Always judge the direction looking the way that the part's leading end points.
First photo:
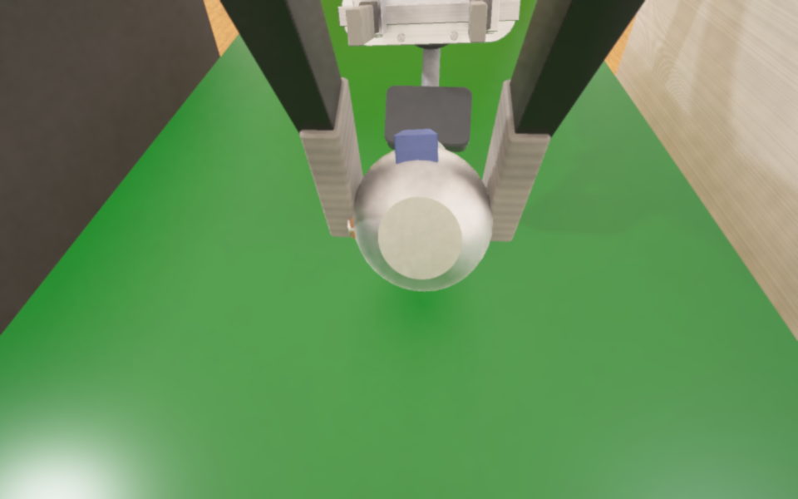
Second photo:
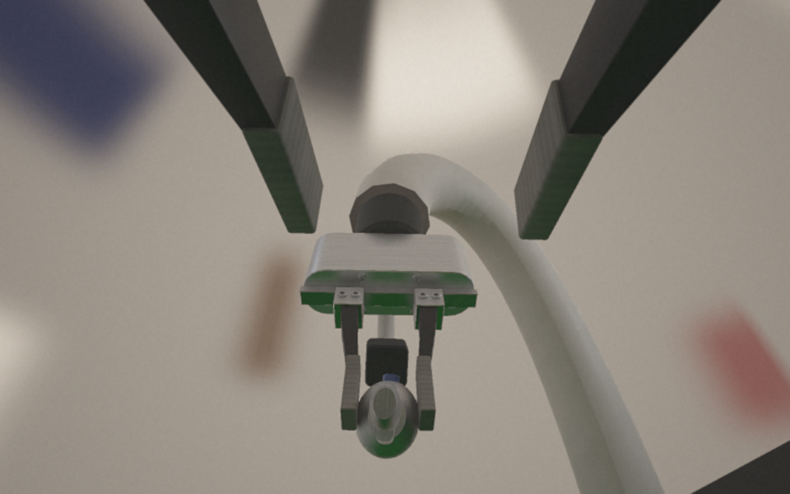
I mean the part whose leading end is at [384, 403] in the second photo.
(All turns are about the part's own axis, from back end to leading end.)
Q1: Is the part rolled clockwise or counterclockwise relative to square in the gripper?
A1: Counterclockwise
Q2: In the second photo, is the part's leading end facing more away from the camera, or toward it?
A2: Toward
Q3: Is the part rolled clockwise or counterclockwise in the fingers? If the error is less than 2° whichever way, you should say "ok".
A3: Counterclockwise
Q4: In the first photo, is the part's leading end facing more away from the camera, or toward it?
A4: Away
